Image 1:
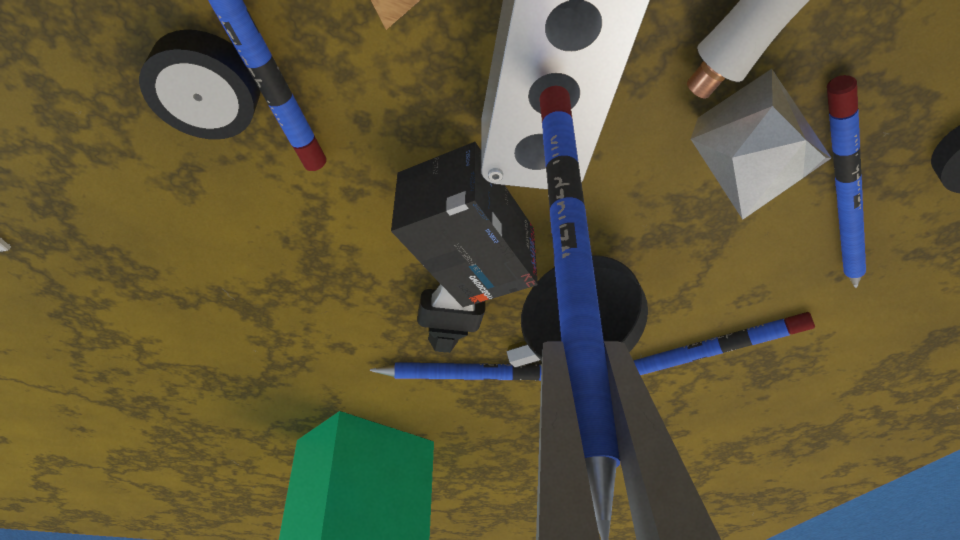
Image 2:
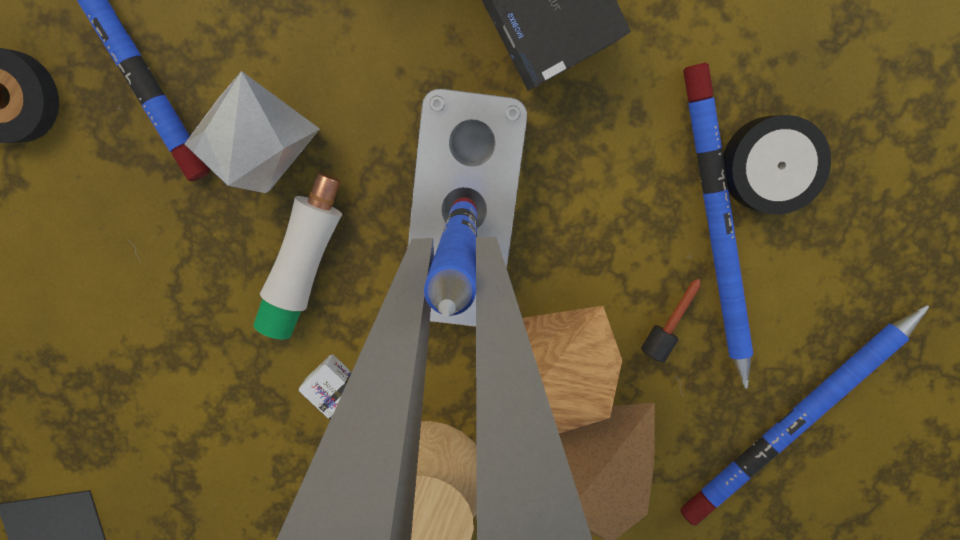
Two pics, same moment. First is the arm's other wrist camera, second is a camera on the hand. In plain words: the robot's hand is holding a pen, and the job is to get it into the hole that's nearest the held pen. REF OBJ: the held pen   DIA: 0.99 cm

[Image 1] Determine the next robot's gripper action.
It's lined up and straight, so push it straight in.

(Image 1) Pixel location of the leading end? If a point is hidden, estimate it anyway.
(554, 96)

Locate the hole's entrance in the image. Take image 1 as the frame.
(554, 95)

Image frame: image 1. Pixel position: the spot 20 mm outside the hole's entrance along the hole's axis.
(558, 134)

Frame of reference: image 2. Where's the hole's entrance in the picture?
(464, 210)

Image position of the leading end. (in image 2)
(464, 210)

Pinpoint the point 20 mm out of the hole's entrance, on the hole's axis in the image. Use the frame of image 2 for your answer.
(462, 217)

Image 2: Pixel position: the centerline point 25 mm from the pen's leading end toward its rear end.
(462, 219)

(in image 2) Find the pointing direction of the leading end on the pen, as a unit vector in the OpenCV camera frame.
[0.00, -0.21, 0.98]

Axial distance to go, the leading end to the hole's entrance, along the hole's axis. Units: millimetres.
0.7 mm

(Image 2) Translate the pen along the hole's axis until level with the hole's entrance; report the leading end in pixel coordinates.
(464, 210)

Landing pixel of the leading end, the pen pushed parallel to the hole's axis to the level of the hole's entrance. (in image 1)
(554, 95)
